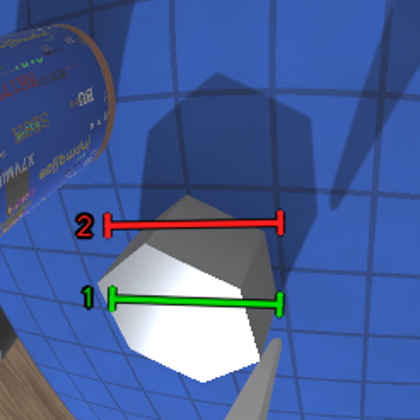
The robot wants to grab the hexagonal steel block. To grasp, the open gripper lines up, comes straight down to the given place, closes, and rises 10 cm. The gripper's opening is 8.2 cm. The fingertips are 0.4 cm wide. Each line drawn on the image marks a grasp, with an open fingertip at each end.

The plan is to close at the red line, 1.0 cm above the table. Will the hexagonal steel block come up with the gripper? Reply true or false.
false
